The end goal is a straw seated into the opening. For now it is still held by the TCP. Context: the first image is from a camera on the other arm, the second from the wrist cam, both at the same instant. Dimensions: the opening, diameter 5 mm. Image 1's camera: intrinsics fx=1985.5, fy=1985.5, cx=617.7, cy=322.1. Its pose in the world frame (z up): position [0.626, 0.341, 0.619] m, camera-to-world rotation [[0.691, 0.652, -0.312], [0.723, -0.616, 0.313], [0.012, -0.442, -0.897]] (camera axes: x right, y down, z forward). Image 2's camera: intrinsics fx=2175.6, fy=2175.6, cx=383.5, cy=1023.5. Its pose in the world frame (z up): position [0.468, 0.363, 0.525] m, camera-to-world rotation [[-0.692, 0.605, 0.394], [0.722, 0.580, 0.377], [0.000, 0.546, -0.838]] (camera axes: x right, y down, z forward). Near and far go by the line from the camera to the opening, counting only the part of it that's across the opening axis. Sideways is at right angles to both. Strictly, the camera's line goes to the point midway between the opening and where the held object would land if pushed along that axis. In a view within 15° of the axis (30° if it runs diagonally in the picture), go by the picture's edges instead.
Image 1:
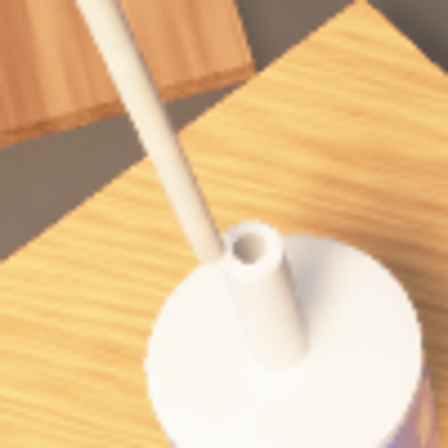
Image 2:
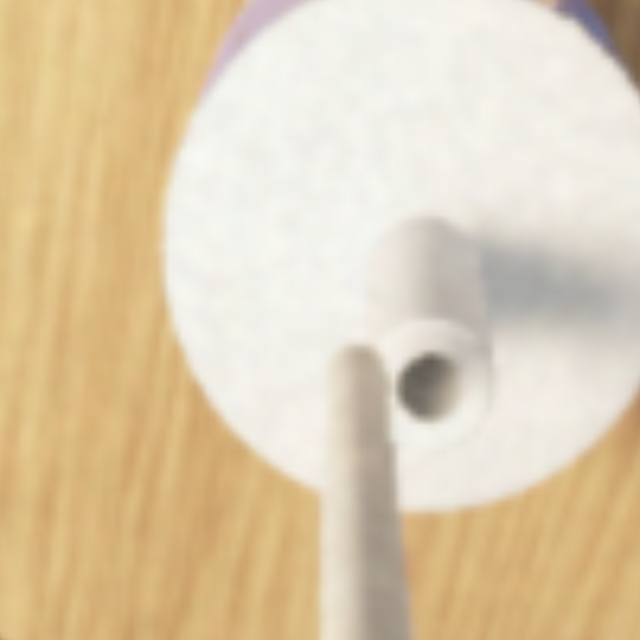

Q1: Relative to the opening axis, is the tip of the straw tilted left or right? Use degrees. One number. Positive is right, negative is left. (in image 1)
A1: +2

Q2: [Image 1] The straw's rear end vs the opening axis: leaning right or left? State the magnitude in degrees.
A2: left, 2°

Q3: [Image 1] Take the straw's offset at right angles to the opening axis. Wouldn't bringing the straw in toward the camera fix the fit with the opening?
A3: No

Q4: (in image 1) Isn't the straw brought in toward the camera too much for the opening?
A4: Yes

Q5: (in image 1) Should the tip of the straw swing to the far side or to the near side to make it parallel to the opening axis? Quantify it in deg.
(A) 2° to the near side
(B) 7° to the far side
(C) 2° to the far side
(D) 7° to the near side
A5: C

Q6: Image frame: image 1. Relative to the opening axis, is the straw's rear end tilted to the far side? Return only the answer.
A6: yes
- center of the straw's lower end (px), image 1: [210, 250]
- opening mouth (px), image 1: [249, 248]
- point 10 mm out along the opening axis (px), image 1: [238, 213]
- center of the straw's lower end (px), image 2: [357, 374]
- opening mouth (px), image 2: [429, 388]
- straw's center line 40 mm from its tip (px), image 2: [364, 571]
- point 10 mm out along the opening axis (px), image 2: [432, 434]
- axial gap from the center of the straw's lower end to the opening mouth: 8.1 mm
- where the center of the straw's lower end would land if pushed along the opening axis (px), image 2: [358, 339]
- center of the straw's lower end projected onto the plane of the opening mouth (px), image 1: [220, 278]
